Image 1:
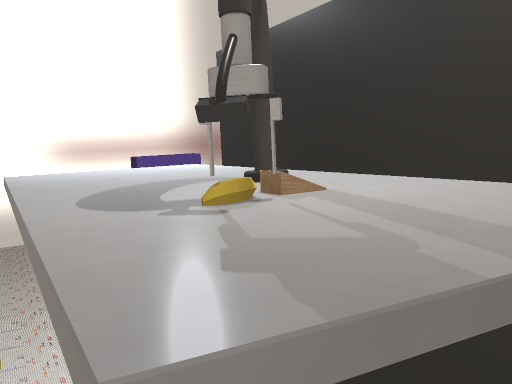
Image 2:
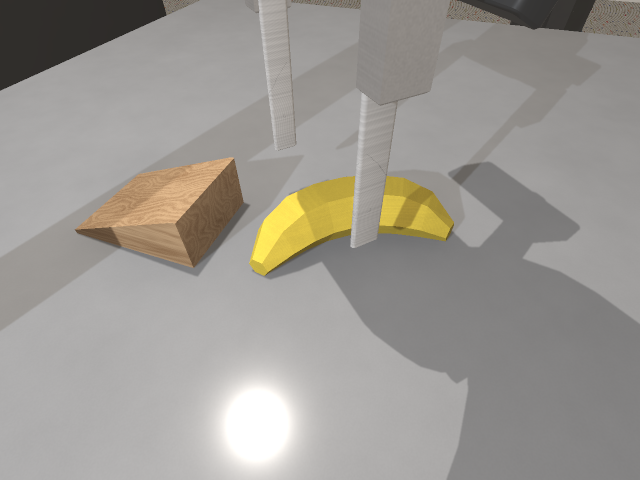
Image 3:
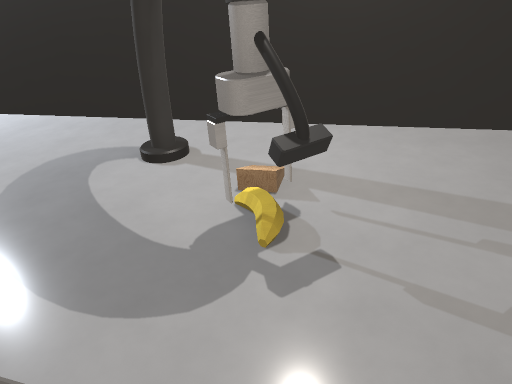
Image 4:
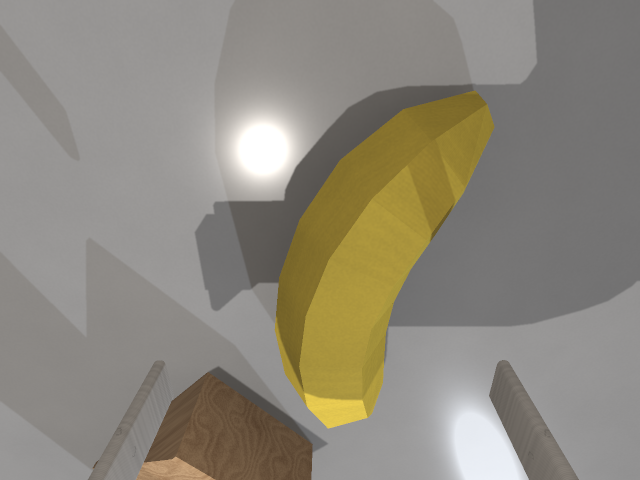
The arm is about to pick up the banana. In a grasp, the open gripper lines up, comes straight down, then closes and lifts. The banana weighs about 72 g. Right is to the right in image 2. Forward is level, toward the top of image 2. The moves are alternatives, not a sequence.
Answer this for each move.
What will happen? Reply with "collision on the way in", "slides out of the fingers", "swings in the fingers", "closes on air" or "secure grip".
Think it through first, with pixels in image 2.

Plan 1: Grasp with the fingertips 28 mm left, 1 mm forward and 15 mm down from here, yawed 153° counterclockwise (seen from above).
Open fingertips: [277, 163] and [264, 267]
Their height above the table: 19 mm
Way in: clear.
The fingers overlap it by 10 mm from their tips.
They meet a corner or a slope.
That's too steep for friction to hold.
Answer: slides out of the fingers

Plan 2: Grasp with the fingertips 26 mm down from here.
Open fingertips: [289, 182] and [358, 274]
Their height above the table: 8 mm
Way in: clear.
The fingers overlap it by 23 mm from their tips.
Width at the pads: 35 mm
Once gripped, the pads press on it about 5° from head-on.
Weight: about 72 g
Center of mass: [348, 214], 17 mm horizontally from the middle of where it's gripped
The pads can hold that.
Answer: secure grip
